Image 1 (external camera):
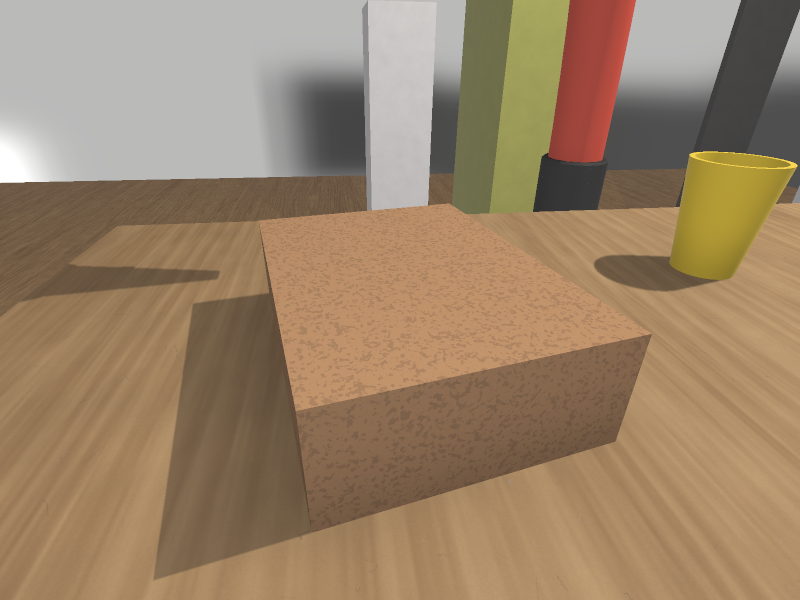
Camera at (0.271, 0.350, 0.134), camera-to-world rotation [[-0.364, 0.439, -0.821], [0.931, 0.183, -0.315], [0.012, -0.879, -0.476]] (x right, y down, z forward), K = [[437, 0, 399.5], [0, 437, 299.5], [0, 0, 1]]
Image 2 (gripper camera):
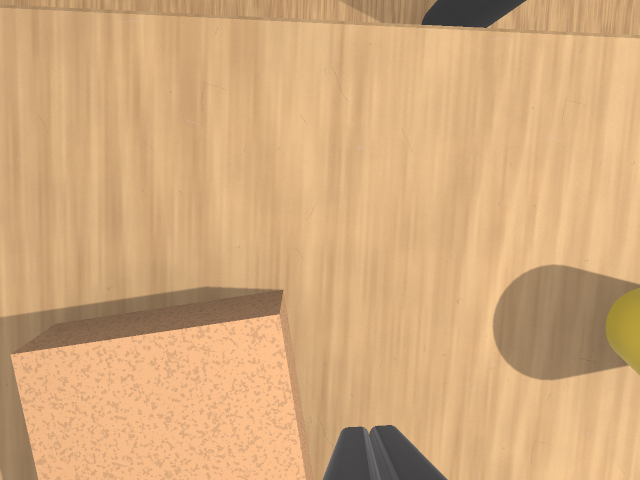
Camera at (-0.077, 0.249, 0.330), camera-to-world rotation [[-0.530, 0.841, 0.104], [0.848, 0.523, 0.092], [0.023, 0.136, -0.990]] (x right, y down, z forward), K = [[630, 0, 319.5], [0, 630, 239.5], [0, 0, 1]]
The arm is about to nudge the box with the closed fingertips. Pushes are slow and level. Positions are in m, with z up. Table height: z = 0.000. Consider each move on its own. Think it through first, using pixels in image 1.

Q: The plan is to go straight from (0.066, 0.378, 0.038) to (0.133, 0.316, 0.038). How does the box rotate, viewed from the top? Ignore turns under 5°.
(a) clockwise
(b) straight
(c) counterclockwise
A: Center of mass: (404, 310)
Path: (610, 299) to (442, 346)
Looking along the push, its line passes 0.049 m left of the center of mass.
Pushing on the left turns it clockwise.
Answer: a

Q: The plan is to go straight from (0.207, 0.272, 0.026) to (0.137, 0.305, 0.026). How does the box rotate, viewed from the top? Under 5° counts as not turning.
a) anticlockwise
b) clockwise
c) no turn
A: Center of mass: (404, 310)
Path: (226, 476) to (413, 368)
Looking along the push, its line passes 0.037 m right of the center of mass.
Pushing on the right turns it counterclockwise.
Answer: a

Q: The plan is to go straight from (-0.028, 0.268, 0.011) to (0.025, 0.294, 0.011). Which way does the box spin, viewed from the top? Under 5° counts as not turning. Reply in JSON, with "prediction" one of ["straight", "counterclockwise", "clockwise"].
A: Center of mass: (404, 310)
Path: (441, 249) to (455, 284)
Looking along the push, its line passes 0.038 m left of the center of mass.
Pushing on the left turns it clockwise.
Answer: {"prediction": "clockwise"}
